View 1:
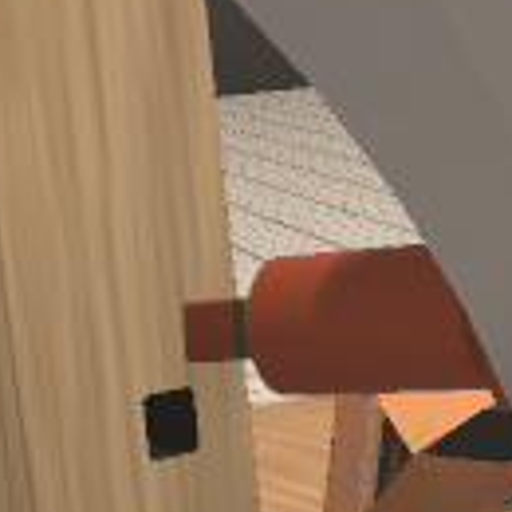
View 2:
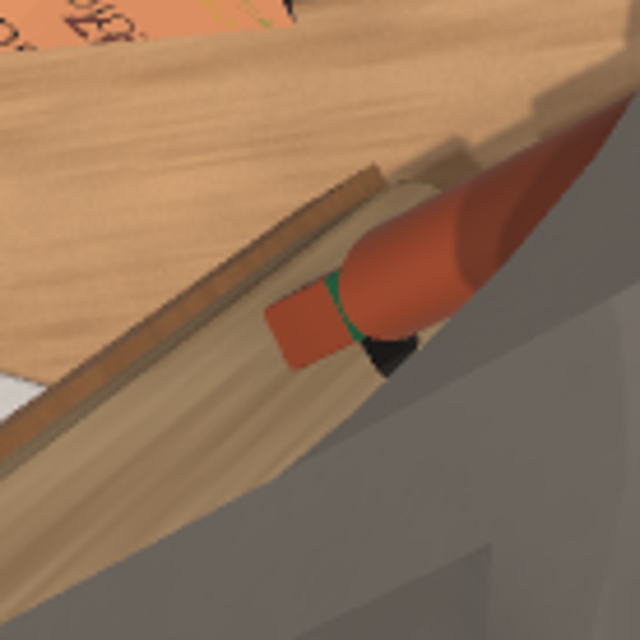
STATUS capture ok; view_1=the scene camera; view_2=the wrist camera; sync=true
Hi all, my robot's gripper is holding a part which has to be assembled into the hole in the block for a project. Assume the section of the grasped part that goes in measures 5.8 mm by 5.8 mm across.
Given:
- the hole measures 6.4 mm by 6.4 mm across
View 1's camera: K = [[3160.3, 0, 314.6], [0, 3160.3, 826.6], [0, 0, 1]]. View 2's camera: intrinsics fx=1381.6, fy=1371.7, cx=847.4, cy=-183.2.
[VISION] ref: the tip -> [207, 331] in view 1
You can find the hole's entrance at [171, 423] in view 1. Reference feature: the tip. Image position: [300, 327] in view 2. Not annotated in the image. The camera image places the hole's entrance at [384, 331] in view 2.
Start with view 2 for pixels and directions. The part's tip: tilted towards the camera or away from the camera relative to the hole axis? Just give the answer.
away
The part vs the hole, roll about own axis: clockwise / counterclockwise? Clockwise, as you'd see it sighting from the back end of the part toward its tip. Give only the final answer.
clockwise
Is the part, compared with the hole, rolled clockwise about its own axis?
yes
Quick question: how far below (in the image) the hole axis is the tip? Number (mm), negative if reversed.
-3.9
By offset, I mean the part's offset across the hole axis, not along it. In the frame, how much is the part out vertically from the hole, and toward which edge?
3.9 mm, toward the top edge
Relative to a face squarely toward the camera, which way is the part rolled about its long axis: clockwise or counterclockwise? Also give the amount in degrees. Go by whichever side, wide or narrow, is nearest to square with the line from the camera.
counterclockwise, 5.0°
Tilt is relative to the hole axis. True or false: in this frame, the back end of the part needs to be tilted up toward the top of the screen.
True
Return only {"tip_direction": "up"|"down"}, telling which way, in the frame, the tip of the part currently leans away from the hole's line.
{"tip_direction": "up"}
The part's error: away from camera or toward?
Toward the camera.
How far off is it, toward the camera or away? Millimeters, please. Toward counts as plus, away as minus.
+8.9 mm
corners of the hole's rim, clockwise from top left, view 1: [141, 396], [193, 385], [200, 450], [149, 462]
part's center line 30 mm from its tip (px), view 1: [412, 318]
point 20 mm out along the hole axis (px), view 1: [308, 432]
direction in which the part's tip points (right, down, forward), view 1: [-0.63, -0.08, 0.77]
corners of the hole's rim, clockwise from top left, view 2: [345, 320], [385, 284], [422, 342], [384, 381]
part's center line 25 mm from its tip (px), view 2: [516, 219]
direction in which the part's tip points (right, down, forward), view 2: [-0.81, 0.47, 0.35]
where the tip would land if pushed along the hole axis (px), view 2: [297, 328]
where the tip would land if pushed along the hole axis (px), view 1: [205, 331]
